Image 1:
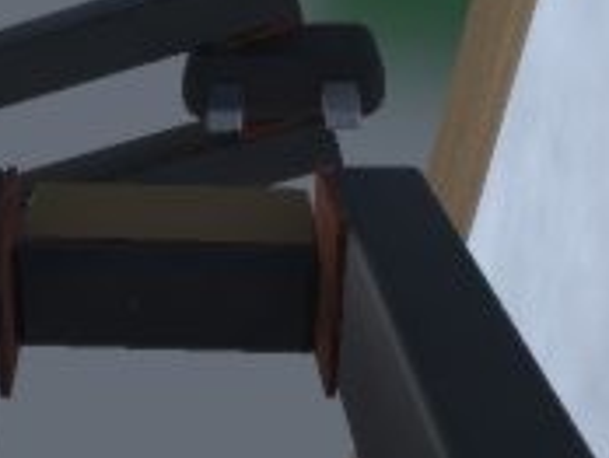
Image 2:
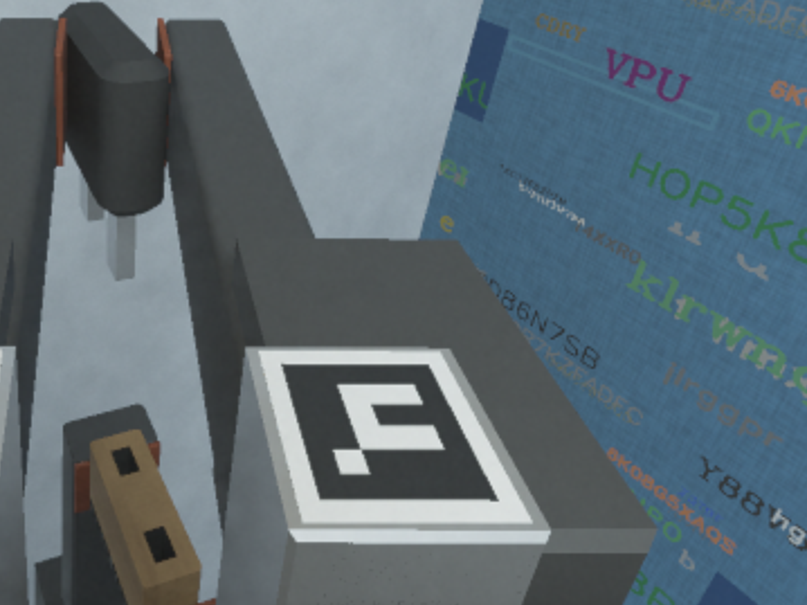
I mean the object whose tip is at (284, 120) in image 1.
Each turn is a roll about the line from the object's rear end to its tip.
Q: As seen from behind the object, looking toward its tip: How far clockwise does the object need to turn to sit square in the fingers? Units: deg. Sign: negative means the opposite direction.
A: 15.6
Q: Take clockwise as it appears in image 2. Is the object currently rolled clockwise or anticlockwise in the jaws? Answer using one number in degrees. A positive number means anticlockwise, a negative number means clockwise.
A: 15.6
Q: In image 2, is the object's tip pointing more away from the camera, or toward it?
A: away
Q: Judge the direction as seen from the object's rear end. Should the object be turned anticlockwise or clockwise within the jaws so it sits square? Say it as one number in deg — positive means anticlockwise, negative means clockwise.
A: -15.6
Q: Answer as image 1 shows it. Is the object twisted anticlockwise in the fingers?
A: no
